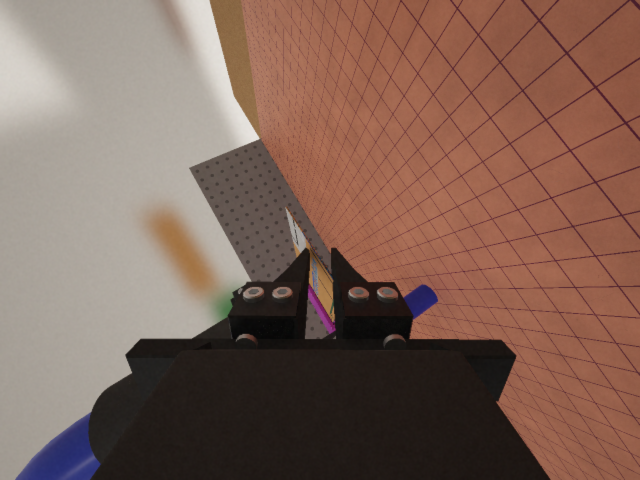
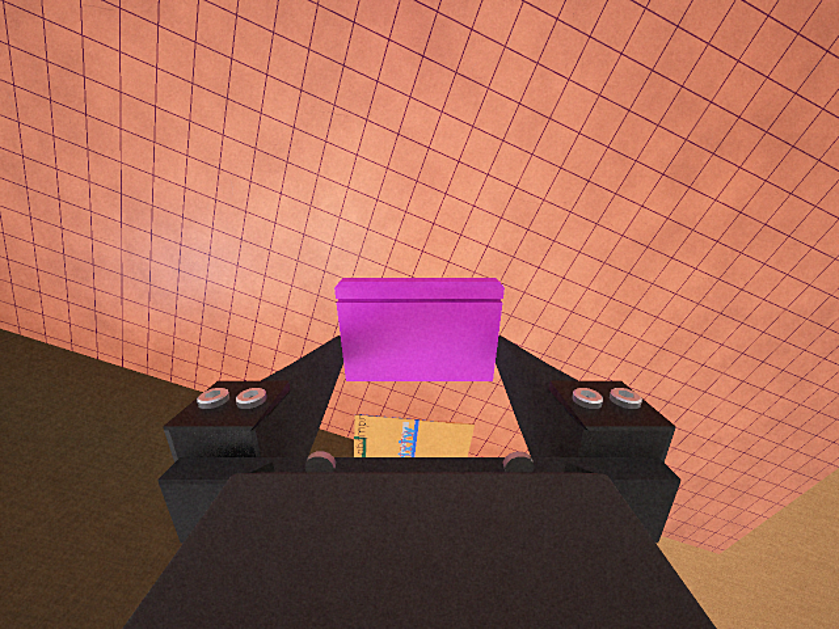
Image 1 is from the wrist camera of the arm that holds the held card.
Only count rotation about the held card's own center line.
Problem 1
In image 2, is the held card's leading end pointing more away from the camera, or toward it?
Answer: Toward
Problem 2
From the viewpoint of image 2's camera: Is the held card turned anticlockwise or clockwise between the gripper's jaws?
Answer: Clockwise
